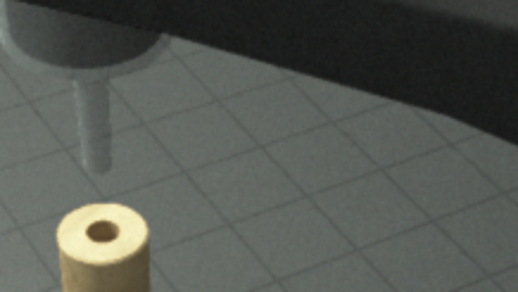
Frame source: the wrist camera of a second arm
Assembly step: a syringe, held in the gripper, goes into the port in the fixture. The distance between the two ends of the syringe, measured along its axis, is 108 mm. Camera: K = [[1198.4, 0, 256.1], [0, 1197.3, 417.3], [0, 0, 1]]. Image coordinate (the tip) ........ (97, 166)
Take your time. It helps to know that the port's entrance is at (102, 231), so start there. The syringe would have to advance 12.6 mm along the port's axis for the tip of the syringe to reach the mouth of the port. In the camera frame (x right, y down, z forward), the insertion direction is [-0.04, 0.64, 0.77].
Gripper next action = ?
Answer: It's lined up and straight, so guide it straight in.
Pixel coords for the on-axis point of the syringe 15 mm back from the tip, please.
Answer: (90, 79)
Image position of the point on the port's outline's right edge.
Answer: (120, 230)
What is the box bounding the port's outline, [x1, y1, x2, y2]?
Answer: [85, 219, 120, 243]
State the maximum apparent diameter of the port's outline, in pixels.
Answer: 35
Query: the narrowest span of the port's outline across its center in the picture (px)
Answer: 23
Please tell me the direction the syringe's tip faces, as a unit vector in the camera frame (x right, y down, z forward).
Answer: [-0.04, 0.64, 0.77]
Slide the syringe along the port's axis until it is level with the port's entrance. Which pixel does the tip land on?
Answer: (102, 231)
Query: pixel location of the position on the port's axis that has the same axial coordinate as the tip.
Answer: (98, 166)
